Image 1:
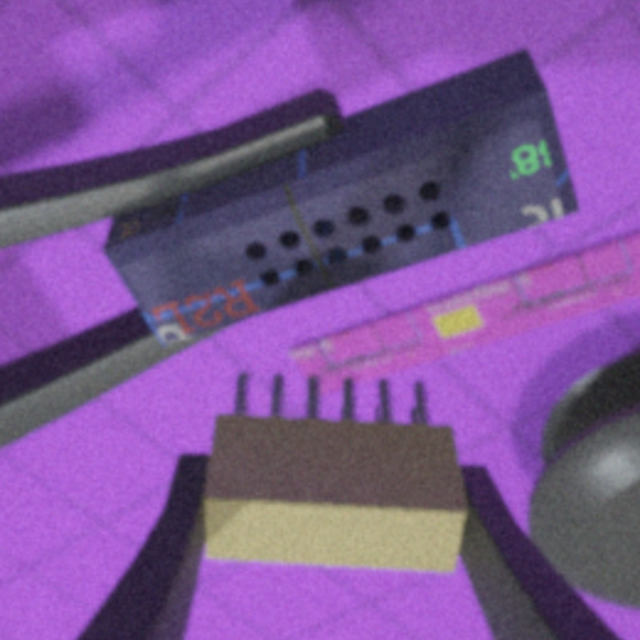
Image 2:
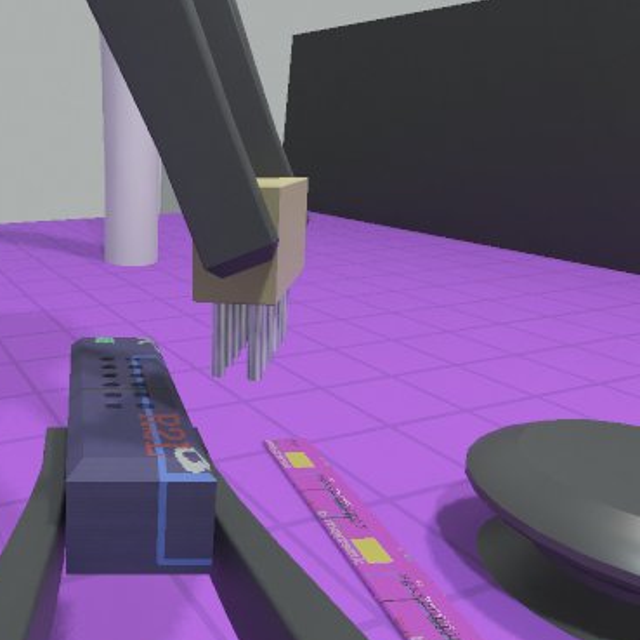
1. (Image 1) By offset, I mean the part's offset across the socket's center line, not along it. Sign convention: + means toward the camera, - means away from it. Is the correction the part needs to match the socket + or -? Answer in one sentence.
The correction is +.
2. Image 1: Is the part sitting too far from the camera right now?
Yes
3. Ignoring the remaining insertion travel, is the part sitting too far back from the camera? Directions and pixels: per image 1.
Yes.
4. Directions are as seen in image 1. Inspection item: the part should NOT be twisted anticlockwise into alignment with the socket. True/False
False
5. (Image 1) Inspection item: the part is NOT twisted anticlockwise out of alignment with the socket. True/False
True
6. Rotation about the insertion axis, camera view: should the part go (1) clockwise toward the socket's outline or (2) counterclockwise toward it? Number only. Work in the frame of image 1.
2
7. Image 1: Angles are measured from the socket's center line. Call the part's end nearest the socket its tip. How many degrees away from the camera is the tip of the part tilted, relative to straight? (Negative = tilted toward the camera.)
2°
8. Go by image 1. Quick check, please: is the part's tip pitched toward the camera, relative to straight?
No
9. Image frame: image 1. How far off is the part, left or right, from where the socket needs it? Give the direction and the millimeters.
3.5 mm left
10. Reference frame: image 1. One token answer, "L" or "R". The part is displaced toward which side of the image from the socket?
L
